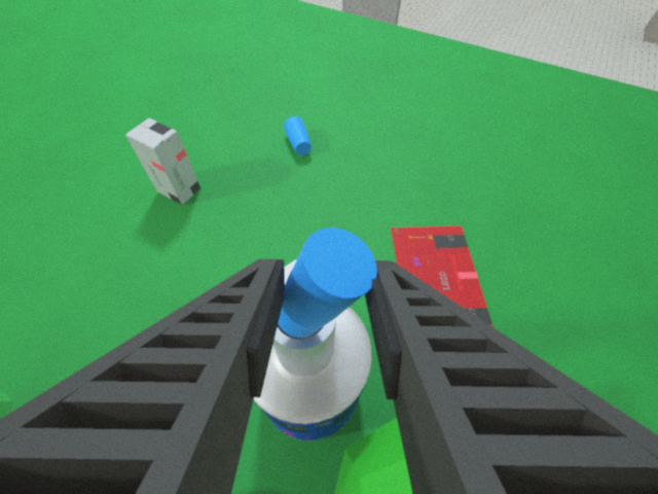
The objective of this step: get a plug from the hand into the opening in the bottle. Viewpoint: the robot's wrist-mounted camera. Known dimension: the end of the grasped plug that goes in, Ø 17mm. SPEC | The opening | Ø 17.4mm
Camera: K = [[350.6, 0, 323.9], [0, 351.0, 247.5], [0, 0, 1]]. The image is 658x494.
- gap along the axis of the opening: 8.6 mm
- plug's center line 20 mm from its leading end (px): (321, 285)
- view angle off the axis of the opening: 23 deg
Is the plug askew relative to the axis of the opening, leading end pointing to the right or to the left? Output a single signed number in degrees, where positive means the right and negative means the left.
-20
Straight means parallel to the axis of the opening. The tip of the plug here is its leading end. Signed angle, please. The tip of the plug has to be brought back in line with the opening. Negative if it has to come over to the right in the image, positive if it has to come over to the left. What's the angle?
-20°
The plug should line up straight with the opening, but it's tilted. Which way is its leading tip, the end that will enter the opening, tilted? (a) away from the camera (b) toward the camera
a
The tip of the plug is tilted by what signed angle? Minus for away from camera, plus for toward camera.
-4°
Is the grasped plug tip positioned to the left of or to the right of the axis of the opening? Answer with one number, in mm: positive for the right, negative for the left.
-0.8
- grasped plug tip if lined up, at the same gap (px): (299, 302)
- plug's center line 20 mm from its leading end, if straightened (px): (293, 282)
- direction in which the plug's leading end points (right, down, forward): [-0.35, 0.51, 0.78]
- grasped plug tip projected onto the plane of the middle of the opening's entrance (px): (299, 325)
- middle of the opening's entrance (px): (300, 313)
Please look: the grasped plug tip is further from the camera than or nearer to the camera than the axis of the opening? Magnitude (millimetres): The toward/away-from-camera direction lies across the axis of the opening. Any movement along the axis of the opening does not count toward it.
nearer, 3.9 mm
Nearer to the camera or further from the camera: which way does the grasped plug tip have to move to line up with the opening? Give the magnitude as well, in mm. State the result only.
further, 3.9 mm
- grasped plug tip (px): (298, 314)
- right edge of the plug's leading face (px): (320, 313)
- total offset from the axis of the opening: 4.0 mm
